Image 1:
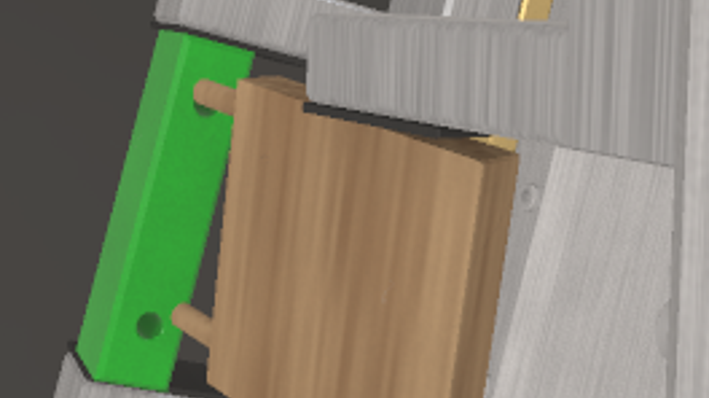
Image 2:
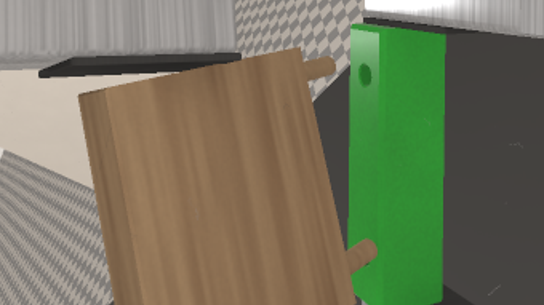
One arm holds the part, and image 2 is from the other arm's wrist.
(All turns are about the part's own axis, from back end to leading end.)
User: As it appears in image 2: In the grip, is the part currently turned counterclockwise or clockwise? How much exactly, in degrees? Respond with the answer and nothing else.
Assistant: 2° counterclockwise

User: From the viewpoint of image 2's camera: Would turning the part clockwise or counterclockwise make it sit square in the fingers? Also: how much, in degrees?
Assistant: 2° clockwise
